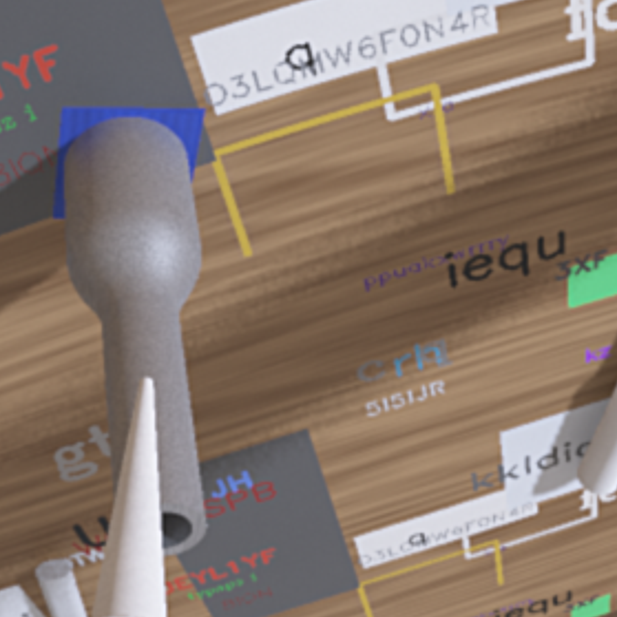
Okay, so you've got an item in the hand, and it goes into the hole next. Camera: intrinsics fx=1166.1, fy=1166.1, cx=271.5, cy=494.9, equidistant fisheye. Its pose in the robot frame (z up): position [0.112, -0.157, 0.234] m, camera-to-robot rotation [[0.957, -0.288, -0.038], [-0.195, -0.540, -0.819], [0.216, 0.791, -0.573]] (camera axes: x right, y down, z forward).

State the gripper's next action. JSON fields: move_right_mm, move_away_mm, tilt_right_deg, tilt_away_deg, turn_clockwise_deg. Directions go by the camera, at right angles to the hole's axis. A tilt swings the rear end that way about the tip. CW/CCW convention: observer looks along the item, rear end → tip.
{"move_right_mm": 0.0, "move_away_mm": 44.5, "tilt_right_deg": 6, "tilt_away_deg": 11, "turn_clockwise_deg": 0}

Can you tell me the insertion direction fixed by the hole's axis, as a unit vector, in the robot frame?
[0.07, -0.03, -1.00]

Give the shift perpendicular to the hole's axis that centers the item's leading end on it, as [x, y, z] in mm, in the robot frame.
[-9.7, -43.4, 0.6]

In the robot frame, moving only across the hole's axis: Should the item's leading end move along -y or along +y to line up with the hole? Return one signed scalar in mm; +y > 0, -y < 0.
-43.4

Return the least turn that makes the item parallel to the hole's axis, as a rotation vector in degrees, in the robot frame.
[12, 4, 1]
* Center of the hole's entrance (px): (161, 530)
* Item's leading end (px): (146, 382)
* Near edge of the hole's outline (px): (159, 512)
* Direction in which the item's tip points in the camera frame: [-0.04, -0.67, 0.74]
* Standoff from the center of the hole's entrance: 3.8 mm
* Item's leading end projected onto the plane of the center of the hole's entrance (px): (144, 365)
